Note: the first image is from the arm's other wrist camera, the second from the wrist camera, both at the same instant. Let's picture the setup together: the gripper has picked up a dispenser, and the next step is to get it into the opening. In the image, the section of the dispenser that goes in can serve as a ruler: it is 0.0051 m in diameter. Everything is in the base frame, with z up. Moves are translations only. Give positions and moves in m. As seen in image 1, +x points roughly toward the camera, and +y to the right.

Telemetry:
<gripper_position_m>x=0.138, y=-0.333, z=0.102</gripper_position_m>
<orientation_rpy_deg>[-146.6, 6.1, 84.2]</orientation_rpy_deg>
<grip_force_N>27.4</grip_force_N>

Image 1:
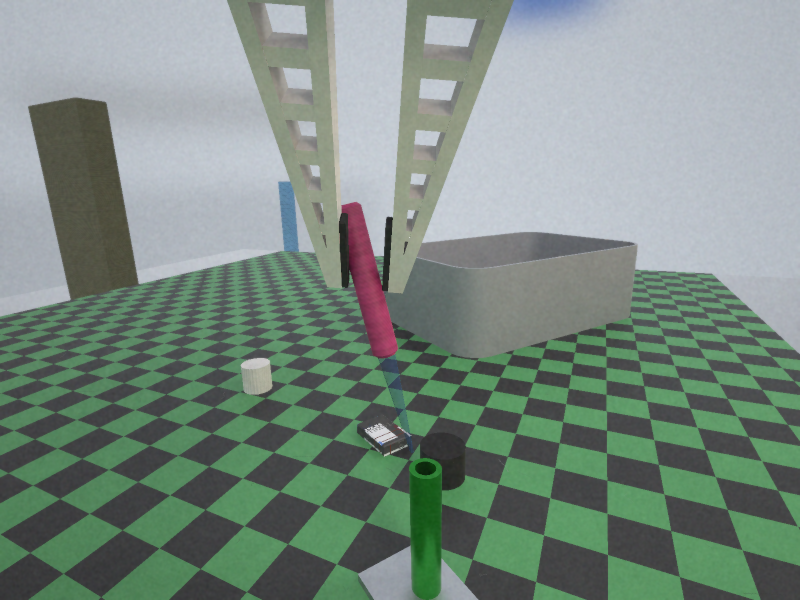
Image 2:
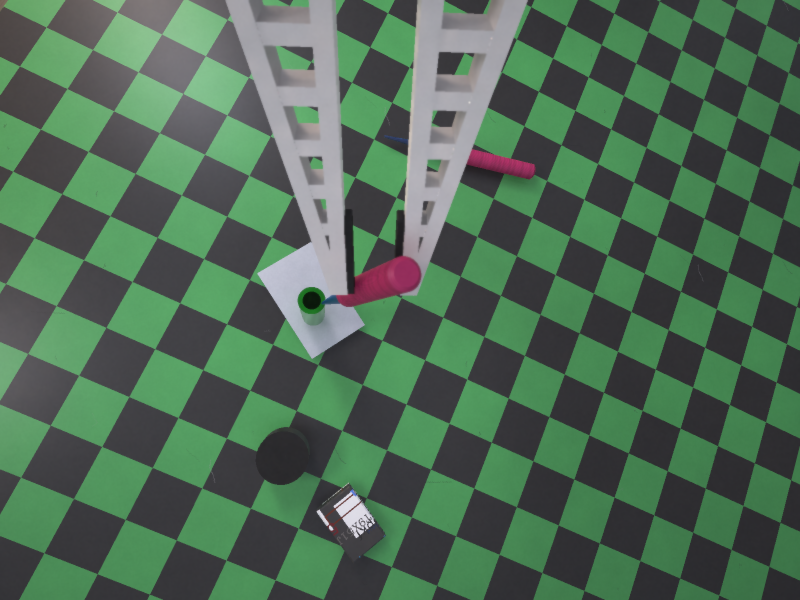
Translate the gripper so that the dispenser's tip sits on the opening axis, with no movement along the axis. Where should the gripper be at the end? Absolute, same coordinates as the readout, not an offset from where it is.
x=0.140, y=-0.329, z=0.102
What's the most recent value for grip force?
27.4 N
